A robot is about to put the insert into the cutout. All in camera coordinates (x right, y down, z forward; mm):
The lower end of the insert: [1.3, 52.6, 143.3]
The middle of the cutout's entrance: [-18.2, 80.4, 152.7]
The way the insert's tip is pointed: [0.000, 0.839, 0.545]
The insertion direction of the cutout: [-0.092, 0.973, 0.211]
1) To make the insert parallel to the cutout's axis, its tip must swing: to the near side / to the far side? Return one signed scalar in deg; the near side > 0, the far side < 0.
21
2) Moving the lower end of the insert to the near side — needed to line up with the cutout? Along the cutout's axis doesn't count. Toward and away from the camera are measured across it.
no
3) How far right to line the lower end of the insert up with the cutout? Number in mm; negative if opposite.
-16.7
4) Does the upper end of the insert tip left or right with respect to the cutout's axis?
left
